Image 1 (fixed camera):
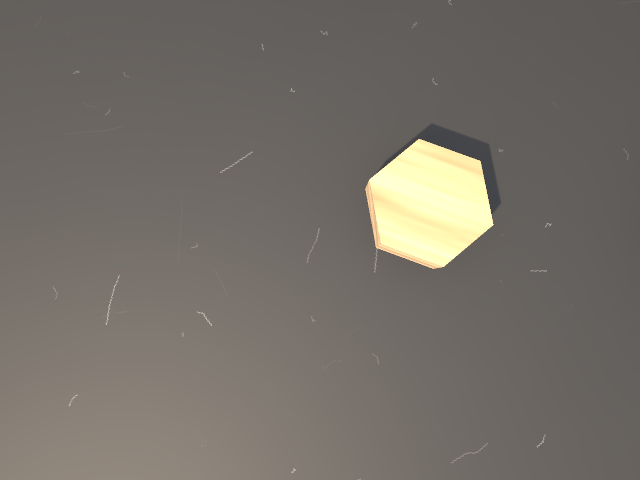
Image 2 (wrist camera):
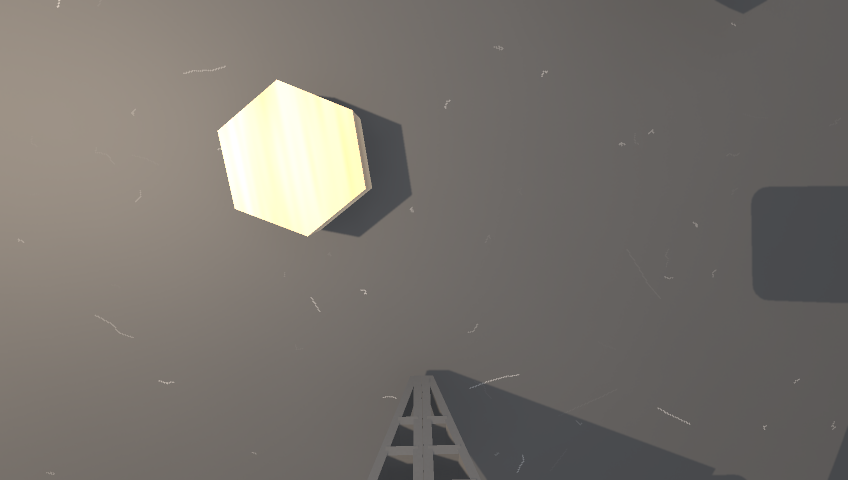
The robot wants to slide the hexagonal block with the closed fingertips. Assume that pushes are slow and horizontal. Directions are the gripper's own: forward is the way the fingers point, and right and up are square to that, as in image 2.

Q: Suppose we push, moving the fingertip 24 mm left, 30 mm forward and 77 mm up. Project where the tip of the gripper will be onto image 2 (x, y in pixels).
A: (340, 132)

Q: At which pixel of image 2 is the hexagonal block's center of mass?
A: (300, 161)

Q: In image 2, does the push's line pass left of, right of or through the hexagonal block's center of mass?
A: Right of it

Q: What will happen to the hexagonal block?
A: It slides, and turns counterclockwise by about 40° (seen from above).
